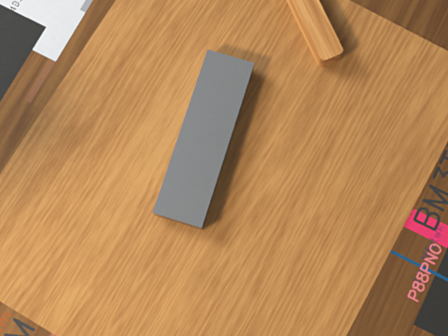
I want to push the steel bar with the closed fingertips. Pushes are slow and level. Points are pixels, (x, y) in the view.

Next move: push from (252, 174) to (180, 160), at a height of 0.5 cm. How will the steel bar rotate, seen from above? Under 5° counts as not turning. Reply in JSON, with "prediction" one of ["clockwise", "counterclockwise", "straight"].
{"prediction": "clockwise"}
